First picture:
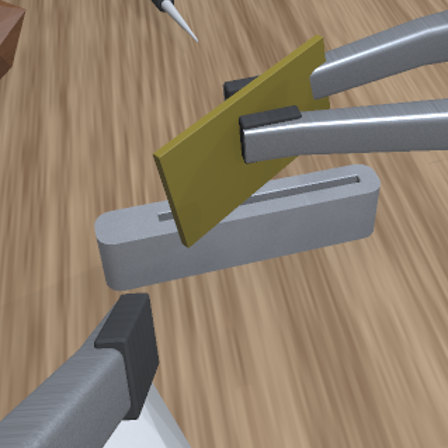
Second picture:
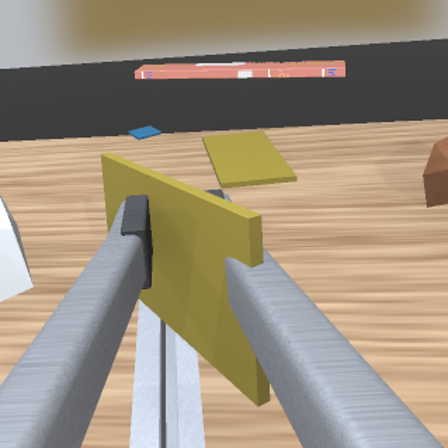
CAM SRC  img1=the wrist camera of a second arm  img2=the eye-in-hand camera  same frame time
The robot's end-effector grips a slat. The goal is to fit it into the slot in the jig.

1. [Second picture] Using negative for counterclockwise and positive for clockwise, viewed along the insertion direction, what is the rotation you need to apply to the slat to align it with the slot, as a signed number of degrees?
+30°
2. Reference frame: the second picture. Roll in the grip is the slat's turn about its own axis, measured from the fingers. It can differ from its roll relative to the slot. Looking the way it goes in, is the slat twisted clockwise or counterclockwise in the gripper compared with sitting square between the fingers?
It's twisted counterclockwise in the gripper.
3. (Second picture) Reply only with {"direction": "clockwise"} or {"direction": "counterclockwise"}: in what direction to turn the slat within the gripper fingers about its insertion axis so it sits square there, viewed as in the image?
{"direction": "clockwise"}
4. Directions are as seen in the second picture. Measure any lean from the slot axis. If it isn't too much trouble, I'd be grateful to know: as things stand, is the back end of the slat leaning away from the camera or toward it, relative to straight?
Away
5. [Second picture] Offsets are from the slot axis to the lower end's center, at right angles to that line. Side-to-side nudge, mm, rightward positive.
-1.8 mm
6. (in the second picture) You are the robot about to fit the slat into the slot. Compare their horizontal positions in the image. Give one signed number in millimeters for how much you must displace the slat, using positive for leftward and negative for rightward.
+1.8 mm
